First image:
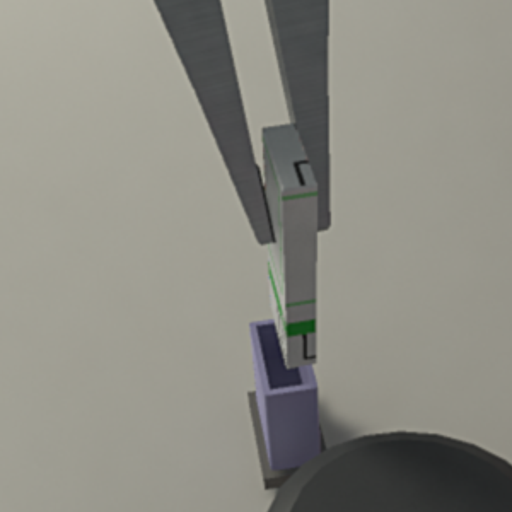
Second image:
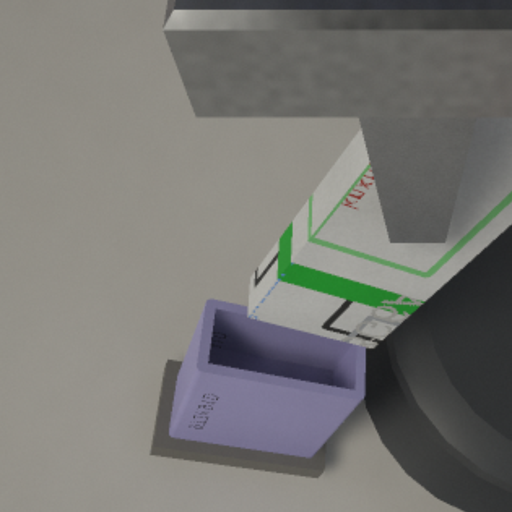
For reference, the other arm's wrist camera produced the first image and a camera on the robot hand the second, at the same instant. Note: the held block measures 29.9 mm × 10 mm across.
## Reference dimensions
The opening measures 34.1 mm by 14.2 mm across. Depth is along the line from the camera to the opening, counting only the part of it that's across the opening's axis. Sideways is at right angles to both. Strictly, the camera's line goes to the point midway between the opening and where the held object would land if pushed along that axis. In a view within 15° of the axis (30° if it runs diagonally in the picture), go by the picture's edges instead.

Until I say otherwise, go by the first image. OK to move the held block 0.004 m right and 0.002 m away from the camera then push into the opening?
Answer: No. That move goes the wrong way. Swing the held block's rear end 7° away from the camera, pivoting on its lower end. Move the held block 0.004 m left and 0.002 m away from the camera. Then slide it straight in.

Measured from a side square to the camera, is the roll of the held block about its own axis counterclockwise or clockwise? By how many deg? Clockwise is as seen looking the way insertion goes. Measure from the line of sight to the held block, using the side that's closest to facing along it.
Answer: 11° counterclockwise
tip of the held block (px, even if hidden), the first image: (292, 334)
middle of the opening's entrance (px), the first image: (282, 353)
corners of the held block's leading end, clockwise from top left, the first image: (272, 306), (296, 302), (314, 363), (288, 368)
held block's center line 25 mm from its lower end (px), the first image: (291, 284)
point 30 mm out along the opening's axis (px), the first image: (277, 288)
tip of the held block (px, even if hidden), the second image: (311, 315)
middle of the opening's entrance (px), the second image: (286, 350)
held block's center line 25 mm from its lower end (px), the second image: (364, 258)
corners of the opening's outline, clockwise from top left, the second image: (215, 308), (357, 338), (355, 390), (208, 363)
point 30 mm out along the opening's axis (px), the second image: (327, 282)
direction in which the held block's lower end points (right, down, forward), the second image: [-0.52, 0.42, 0.74]
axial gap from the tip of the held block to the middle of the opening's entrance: 0.011 m
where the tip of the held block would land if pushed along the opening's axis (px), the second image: (298, 337)
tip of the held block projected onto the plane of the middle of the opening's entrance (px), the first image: (294, 356)

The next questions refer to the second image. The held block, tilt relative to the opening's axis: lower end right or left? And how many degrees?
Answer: 7° left

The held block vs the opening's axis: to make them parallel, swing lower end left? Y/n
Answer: no
